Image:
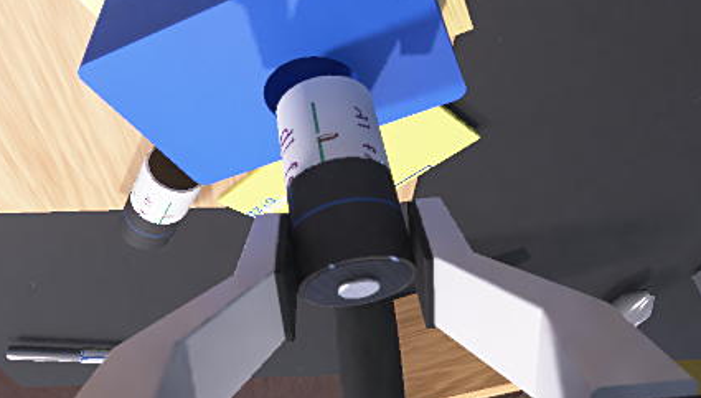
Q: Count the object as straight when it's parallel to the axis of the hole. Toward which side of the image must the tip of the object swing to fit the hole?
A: Right
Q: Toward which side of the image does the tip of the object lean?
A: Left
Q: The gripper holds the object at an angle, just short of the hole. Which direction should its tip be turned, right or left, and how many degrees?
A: Right, 5 degrees
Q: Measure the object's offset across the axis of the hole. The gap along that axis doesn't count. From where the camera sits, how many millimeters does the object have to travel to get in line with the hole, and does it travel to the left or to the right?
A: 2.9 mm, to the left
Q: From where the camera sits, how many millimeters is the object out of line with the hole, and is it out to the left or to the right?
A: 2.9 mm, to the right
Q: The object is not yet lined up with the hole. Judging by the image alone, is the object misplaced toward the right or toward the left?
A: Toward the right
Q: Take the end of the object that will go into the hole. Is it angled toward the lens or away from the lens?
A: Toward the lens
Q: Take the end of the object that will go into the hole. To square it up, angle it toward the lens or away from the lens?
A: Away from the lens
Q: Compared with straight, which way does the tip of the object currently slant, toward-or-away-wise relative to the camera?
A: Toward the camera
